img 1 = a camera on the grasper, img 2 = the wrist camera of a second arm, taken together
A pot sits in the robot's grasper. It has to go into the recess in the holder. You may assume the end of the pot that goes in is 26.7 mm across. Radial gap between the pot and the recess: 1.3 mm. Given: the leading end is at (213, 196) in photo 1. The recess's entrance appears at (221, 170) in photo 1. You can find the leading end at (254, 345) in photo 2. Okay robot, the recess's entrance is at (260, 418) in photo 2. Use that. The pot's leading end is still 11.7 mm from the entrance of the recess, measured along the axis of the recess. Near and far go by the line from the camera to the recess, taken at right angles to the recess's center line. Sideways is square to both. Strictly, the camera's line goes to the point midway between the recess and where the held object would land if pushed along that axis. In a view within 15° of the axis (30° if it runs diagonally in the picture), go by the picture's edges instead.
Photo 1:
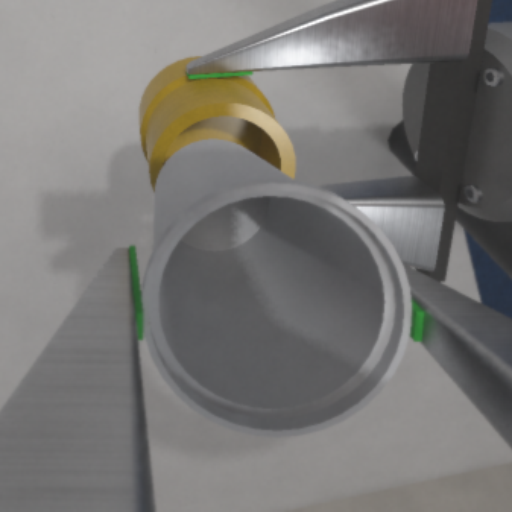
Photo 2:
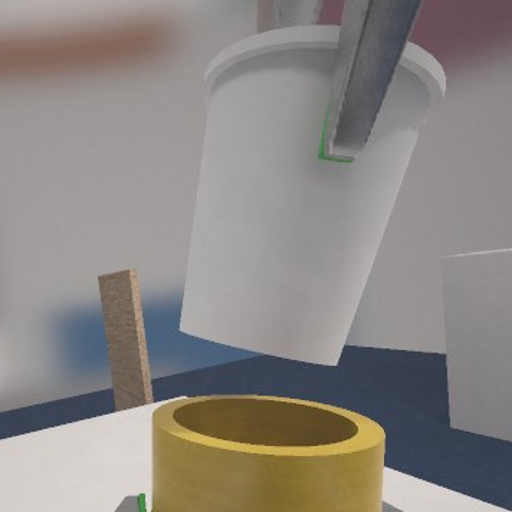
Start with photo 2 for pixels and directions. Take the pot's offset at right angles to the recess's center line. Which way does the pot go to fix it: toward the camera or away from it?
Toward the camera, 4 mm.
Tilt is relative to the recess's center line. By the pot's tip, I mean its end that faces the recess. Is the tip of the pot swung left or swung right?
It's swung left.
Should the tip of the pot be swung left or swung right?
It should be swung right.
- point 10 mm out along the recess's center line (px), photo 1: (230, 192)
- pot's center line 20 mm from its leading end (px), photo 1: (234, 236)
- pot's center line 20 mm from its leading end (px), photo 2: (281, 232)
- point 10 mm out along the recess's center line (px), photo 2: (261, 358)
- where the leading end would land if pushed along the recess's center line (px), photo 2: (252, 411)
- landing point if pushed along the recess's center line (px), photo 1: (204, 170)
